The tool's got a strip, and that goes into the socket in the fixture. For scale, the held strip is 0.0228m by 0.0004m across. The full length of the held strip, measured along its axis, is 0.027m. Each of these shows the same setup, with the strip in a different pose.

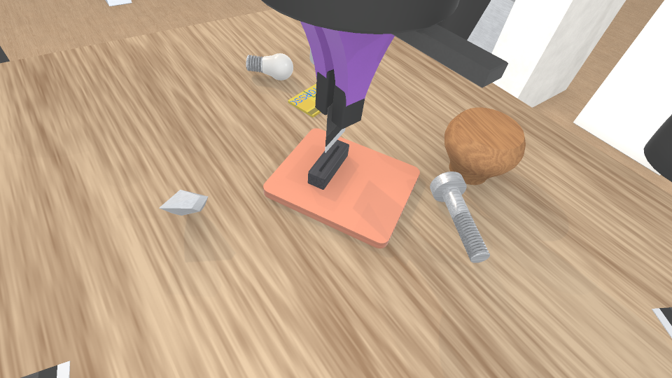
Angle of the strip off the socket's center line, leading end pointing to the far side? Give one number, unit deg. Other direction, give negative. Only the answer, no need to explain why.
-3
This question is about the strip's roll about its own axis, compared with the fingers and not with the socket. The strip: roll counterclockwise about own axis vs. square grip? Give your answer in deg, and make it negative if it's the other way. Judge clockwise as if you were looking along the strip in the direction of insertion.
+22
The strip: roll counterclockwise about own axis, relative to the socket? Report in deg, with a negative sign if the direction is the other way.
-2
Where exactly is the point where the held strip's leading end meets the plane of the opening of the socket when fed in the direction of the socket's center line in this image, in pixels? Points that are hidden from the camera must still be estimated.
(333, 157)
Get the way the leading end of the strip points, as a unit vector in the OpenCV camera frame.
[-0.07, 0.70, 0.71]

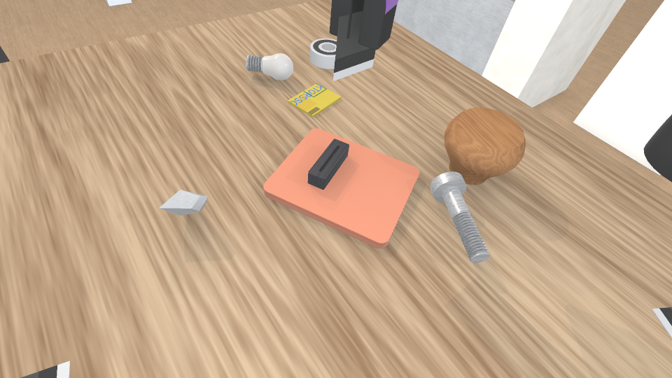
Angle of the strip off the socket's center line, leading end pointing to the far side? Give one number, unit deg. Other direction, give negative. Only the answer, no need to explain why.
+1
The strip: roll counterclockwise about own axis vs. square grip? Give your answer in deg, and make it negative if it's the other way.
-23
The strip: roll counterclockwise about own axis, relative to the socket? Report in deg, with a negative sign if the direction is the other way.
-26
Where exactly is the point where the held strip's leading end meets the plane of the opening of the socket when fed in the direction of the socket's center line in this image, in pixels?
(340, 162)
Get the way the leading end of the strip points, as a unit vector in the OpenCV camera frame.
[-0.09, 0.65, 0.76]

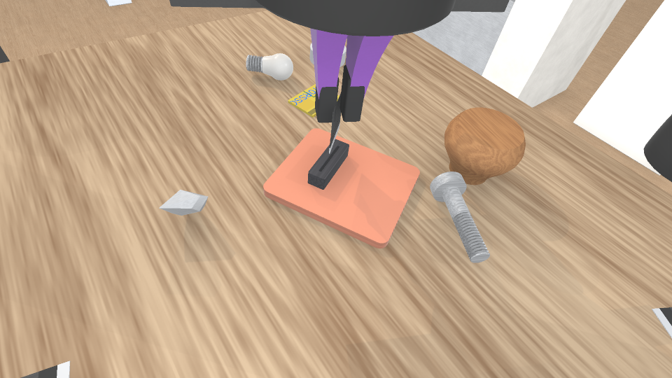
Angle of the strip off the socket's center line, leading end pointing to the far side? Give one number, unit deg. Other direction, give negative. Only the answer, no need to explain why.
0
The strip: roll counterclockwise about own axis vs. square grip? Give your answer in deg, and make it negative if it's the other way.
-23
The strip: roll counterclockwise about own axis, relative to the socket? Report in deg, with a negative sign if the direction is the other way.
+13
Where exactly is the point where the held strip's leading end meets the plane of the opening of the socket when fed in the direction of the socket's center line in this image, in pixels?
(332, 153)
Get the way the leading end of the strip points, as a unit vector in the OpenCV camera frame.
[-0.09, 0.65, 0.75]

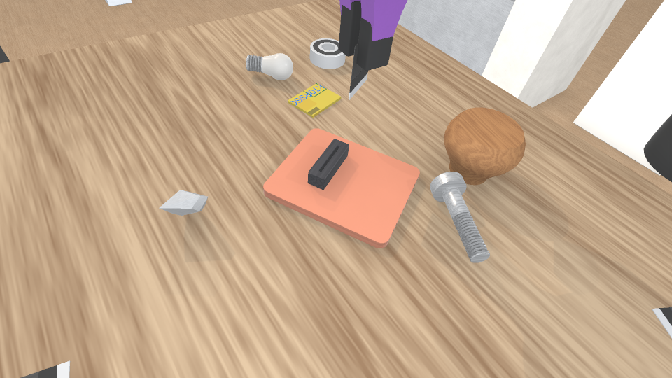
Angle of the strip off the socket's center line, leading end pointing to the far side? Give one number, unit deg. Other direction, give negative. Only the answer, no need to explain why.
-2
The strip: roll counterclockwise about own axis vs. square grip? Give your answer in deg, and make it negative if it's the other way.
+31
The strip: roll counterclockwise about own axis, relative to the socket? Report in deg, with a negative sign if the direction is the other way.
0
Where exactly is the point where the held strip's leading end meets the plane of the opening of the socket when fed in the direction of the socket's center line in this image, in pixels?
(349, 144)
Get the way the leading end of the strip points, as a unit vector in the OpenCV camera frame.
[-0.07, 0.68, 0.73]

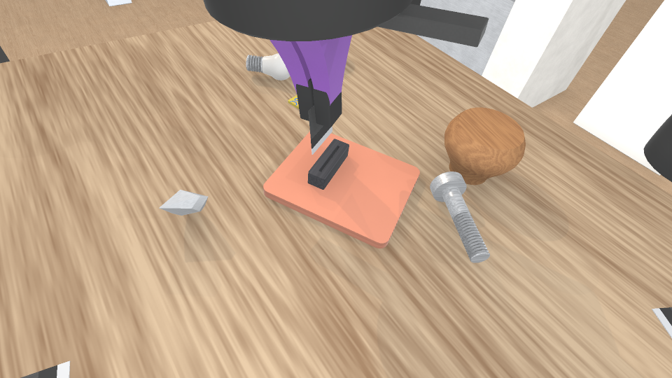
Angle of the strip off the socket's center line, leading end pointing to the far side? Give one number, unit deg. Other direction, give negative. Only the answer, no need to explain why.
-3
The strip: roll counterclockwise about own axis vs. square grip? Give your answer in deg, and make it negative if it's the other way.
0
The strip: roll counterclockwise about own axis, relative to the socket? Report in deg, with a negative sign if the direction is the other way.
-1
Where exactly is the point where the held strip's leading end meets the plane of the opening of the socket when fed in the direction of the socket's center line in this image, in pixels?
(321, 154)
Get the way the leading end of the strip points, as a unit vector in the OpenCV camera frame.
[0.02, 0.70, 0.72]

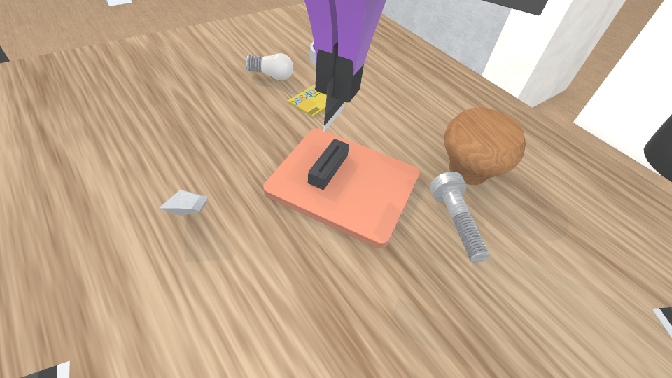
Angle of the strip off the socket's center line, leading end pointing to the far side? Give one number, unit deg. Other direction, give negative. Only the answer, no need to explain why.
0
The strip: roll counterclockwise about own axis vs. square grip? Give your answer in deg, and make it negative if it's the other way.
0
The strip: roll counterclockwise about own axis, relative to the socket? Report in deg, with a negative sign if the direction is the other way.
0
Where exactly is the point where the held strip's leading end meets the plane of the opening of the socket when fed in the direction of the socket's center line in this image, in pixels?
(329, 157)
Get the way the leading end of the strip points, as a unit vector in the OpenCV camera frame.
[-0.10, 0.65, 0.75]

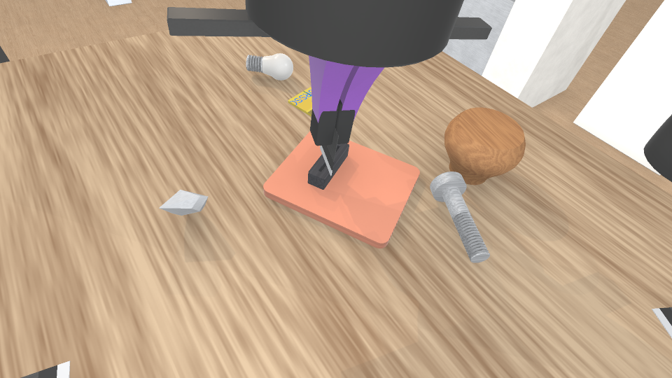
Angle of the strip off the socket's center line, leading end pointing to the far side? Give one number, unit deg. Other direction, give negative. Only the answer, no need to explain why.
-2
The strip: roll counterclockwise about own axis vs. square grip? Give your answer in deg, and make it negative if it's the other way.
0
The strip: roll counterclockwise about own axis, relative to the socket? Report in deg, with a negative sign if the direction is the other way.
+42
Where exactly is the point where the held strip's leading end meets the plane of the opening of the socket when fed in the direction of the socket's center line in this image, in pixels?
(325, 163)
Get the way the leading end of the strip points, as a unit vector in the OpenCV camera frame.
[-0.15, 0.68, 0.72]

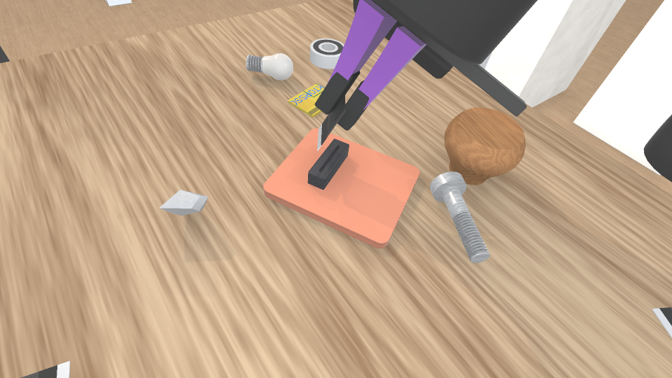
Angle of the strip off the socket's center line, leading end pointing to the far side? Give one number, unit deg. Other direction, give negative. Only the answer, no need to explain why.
-11
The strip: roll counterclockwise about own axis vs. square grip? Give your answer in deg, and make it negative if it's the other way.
+23
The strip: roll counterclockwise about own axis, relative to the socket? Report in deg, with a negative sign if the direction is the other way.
+23
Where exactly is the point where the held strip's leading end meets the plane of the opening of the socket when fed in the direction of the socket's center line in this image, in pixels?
(317, 152)
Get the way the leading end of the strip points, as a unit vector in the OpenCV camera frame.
[-0.53, 0.66, 0.53]
